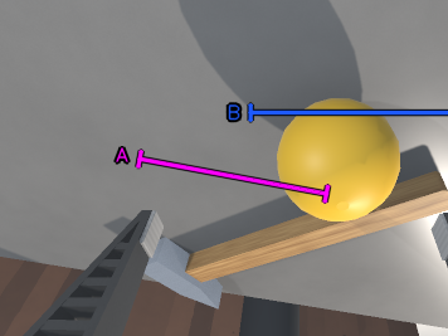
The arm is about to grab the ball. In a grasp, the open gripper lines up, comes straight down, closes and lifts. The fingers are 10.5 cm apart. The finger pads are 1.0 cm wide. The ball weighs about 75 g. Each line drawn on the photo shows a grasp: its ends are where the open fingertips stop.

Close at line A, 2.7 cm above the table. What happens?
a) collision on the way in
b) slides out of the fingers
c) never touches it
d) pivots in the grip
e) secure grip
a
